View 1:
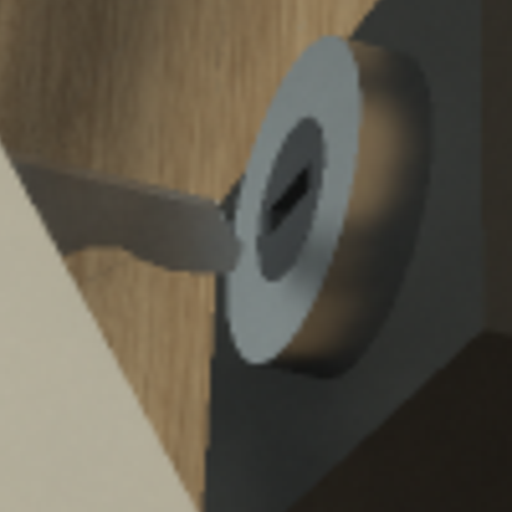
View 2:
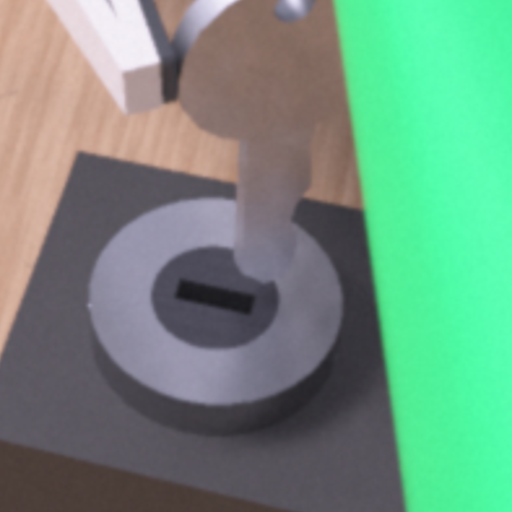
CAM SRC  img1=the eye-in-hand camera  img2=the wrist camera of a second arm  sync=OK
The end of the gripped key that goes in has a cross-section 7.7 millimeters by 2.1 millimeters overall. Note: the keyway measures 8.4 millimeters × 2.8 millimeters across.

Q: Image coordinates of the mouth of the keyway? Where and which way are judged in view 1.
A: (290, 199)
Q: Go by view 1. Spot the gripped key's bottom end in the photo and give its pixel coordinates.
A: (236, 254)
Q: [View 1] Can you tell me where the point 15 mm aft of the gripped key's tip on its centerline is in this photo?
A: (61, 212)
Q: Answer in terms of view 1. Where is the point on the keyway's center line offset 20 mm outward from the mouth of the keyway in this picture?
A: (52, 141)
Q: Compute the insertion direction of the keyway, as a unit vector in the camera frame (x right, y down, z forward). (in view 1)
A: [0.96, 0.22, 0.17]
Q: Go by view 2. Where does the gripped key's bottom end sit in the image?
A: (270, 272)
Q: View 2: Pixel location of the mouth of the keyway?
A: (214, 297)
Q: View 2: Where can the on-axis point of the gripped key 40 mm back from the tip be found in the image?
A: (287, 8)
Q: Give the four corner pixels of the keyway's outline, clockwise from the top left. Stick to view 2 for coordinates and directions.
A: (180, 278), (256, 295), (250, 315), (173, 298)
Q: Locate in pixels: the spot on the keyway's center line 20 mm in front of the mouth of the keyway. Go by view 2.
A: (220, 176)
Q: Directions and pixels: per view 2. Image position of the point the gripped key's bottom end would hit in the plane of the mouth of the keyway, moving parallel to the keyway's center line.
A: (269, 286)
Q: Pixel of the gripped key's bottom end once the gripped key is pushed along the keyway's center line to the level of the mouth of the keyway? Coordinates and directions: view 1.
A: (263, 260)
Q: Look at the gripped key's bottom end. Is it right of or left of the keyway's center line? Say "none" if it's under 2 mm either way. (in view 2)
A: Right
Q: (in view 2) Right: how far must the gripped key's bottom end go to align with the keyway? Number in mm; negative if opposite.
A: -5.7
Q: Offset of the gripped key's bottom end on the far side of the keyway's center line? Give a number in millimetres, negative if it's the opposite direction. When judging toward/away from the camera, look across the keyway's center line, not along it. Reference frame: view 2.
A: +2.0
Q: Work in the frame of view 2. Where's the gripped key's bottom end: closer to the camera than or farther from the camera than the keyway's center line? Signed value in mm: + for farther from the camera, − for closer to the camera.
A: +2.0
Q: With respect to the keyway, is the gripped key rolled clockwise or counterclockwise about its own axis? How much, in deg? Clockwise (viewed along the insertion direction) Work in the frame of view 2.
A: Counterclockwise, 34.6°
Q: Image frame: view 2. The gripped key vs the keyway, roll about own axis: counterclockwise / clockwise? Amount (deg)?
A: Counterclockwise, 34.6°
